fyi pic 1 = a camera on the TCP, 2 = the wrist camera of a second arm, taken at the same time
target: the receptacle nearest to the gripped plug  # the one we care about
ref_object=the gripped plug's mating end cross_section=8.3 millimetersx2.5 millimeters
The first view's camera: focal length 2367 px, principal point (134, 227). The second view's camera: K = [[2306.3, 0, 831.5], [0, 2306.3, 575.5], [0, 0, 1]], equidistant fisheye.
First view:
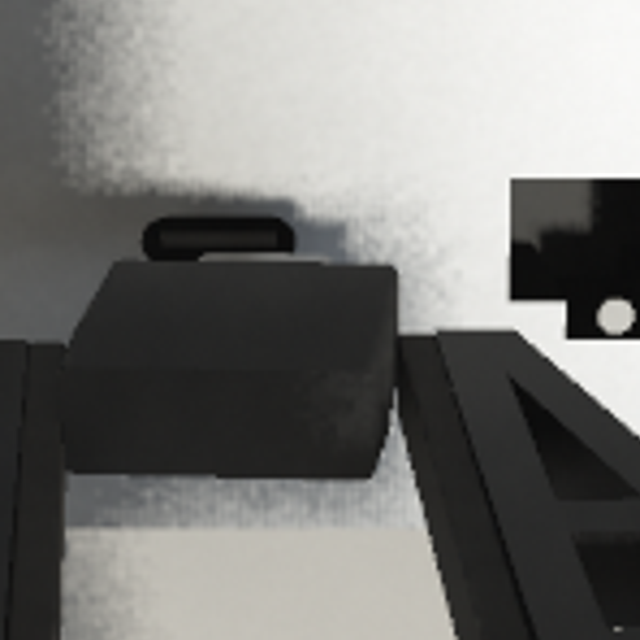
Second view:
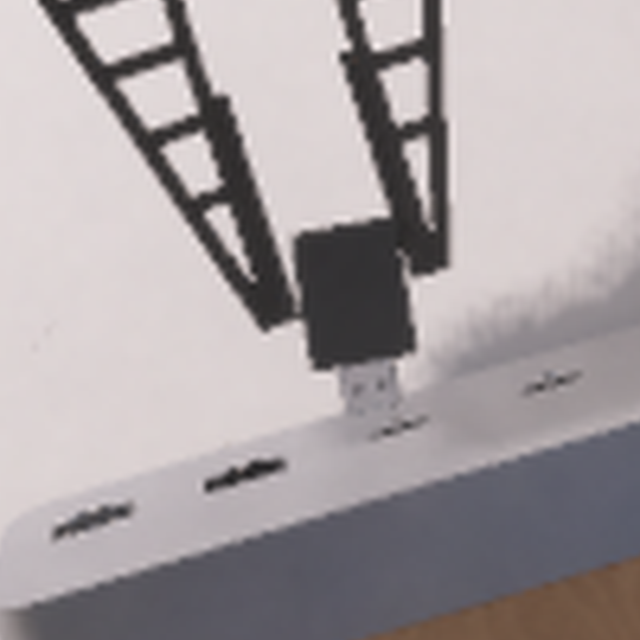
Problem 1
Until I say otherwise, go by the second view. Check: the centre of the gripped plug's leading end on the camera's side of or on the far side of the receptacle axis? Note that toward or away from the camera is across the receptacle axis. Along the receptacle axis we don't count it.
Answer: far side

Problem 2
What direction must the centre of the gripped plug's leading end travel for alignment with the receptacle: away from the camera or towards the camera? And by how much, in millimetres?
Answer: 1.0 mm towards

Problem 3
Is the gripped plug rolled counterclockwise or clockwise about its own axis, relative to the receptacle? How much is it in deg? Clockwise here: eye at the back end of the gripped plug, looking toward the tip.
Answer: 0.6° counterclockwise

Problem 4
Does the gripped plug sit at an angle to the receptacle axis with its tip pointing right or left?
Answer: left

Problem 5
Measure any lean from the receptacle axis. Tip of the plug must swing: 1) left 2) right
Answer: 2

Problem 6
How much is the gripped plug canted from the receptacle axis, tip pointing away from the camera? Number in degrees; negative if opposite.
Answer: -0.9
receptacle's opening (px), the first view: (218, 242)
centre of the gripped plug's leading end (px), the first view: (266, 274)
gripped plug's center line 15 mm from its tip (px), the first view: (239, 352)
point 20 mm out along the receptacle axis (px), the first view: (218, 337)
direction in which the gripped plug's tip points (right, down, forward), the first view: [0.14, -0.24, 0.96]
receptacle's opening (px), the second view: (398, 428)
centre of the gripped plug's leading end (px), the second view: (373, 407)
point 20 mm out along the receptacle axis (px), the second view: (360, 295)
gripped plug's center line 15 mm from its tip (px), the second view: (354, 304)
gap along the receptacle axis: 3.8 mm
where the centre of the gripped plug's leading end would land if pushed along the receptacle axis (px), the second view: (380, 432)
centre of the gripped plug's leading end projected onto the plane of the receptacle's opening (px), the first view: (265, 257)

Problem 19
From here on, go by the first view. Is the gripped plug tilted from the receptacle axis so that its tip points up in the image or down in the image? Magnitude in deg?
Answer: 1.0° up
